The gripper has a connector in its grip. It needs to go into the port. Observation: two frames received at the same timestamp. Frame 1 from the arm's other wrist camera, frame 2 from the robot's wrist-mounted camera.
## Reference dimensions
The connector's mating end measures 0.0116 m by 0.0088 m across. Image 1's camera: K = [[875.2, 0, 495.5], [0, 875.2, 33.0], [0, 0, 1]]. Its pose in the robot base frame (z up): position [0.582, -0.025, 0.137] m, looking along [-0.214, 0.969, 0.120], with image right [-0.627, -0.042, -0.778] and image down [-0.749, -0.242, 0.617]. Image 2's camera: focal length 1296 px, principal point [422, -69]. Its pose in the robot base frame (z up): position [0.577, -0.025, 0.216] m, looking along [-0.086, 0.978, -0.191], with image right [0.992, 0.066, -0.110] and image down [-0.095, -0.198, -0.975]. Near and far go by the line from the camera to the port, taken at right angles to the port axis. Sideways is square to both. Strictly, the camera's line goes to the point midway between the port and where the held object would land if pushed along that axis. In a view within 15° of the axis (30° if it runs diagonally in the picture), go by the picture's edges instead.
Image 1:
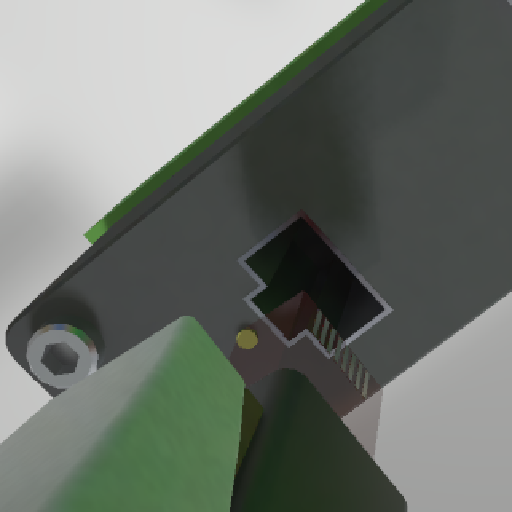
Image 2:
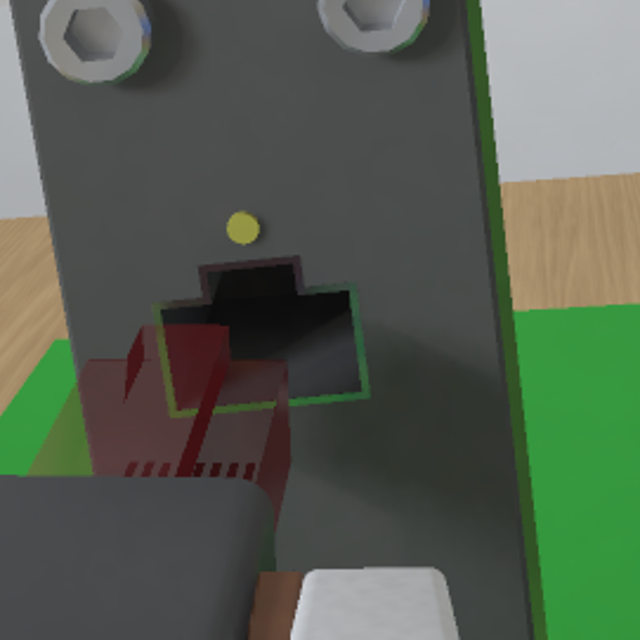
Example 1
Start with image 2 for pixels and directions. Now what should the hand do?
Tilt the connector's back end 2° toward the camera, pivoting on its leading end. Roll it 6° counterclockwise, as seen from its back end. Shift the connector 3 mm right. Then push it straight in.
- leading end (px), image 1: [313, 358]
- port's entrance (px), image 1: [315, 285]
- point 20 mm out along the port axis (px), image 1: [259, 416]
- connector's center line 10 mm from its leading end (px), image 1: [292, 434]
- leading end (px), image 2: [191, 408]
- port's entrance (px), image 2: [262, 350]
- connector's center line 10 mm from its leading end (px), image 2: [149, 521]
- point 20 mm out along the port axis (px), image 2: [212, 557]
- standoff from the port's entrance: 8 mm
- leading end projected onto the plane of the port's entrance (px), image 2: [212, 342]
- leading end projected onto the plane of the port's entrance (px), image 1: [329, 314]
